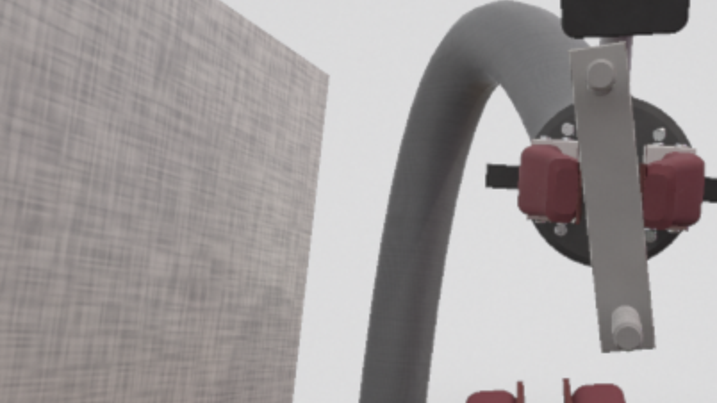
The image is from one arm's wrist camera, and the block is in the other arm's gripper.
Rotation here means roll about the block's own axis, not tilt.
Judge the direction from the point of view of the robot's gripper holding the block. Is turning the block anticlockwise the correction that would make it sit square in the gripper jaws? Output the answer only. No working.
yes

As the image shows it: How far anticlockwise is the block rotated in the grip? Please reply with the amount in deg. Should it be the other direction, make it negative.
10.5

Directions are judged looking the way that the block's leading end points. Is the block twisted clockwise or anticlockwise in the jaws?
clockwise
